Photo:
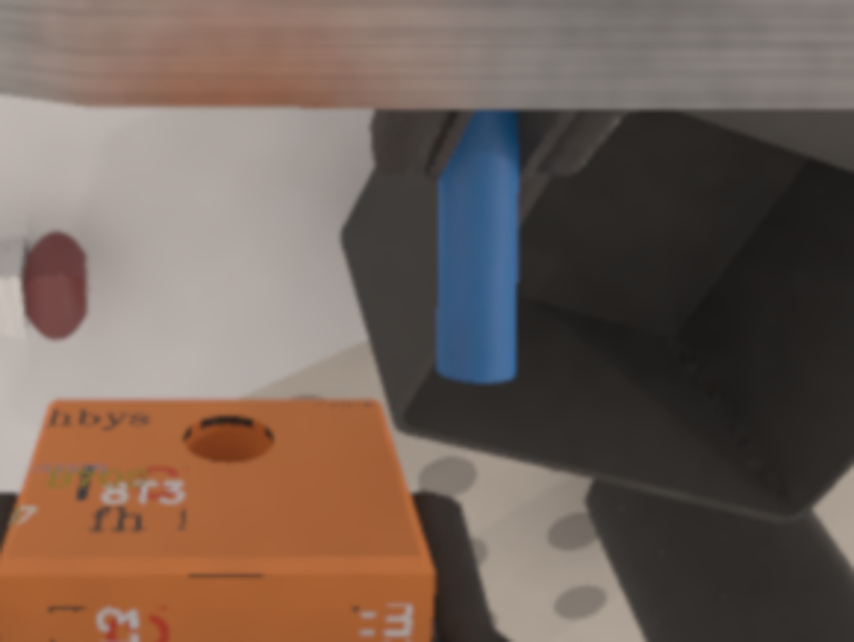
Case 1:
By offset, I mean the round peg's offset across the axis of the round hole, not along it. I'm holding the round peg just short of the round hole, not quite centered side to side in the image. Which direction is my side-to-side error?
Rightward.
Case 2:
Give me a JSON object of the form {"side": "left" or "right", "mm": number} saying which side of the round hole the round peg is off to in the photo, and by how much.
{"side": "right", "mm": 28.4}
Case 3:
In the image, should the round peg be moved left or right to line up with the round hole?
Left
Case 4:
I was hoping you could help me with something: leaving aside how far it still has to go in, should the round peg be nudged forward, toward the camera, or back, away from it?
forward
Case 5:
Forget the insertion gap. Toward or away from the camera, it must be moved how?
Toward the camera
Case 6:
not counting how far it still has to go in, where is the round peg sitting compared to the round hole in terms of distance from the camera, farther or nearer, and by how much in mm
farther, 16.6 mm
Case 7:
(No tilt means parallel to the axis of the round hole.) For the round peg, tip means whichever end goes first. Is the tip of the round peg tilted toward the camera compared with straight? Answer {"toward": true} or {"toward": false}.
{"toward": true}
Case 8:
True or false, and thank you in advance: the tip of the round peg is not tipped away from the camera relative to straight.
True
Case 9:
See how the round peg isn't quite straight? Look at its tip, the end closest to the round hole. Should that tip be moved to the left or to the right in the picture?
Left
